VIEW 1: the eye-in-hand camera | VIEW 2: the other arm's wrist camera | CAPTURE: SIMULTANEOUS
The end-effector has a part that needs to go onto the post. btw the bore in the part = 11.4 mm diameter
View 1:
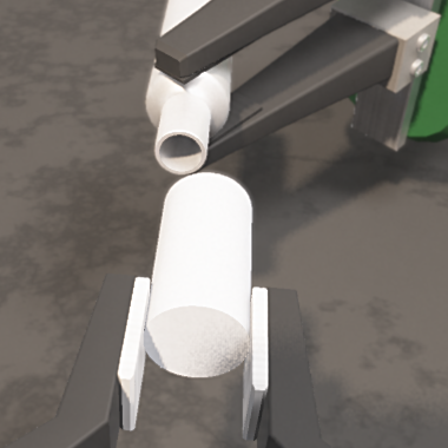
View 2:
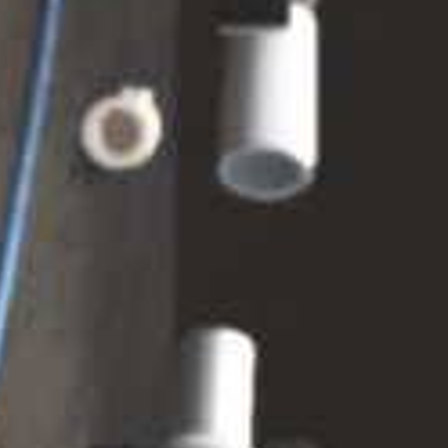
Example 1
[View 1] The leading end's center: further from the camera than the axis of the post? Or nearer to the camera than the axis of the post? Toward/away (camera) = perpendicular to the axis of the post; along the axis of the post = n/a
Nearer

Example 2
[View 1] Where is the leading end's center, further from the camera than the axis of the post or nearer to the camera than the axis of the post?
Nearer

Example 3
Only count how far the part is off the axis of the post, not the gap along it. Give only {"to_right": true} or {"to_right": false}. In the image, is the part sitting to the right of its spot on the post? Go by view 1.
{"to_right": true}
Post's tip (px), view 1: [180, 153]
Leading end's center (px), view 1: [207, 209]
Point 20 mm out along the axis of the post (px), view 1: [171, 215]
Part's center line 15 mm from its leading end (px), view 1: [202, 269]
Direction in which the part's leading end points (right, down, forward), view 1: [0.05, -0.70, 0.71]
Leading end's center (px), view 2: [264, 172]
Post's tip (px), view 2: [214, 346]
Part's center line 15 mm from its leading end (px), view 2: [267, 95]
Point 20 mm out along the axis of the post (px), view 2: [223, 226]
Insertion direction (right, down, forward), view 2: [-0.10, 0.72, -0.68]
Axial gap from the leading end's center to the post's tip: 25.7 mm
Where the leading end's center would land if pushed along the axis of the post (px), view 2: [257, 326]
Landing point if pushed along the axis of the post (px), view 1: [214, 127]
